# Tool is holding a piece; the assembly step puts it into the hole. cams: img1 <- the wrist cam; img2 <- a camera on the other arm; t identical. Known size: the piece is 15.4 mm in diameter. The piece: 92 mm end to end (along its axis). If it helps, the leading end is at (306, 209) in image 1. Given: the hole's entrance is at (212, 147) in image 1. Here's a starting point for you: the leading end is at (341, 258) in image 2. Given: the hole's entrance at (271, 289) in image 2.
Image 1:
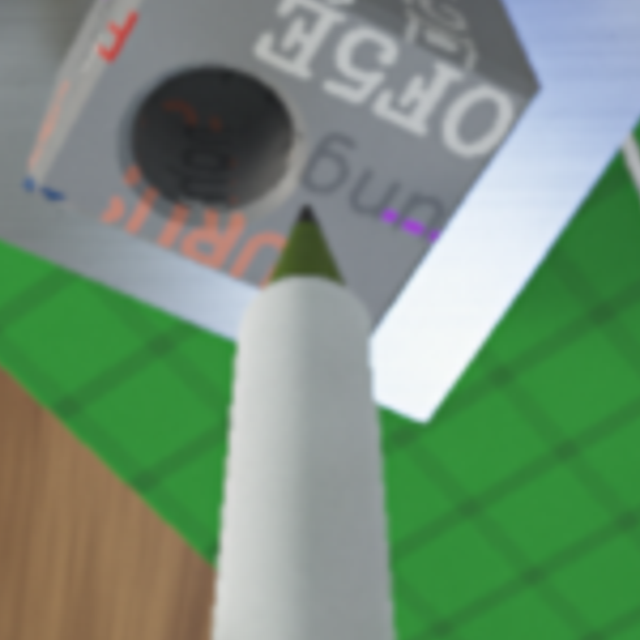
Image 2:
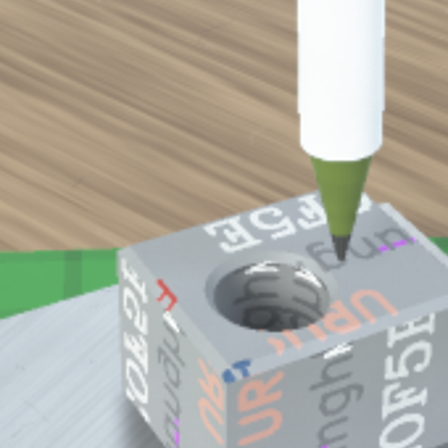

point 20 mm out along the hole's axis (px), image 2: (274, 204)
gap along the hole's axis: 3.2 mm
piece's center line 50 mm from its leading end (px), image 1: (305, 468)
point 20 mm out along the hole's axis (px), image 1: (207, 229)
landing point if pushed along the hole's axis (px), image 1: (305, 196)

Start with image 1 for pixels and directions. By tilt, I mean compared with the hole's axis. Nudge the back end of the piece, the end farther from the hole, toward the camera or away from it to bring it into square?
Away from it

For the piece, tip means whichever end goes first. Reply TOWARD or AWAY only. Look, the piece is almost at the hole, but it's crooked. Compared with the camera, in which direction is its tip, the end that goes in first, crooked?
AWAY

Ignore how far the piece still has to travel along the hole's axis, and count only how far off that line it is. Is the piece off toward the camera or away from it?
away

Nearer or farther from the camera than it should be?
farther
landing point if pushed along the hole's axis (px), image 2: (340, 271)
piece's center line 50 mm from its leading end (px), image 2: (341, 35)
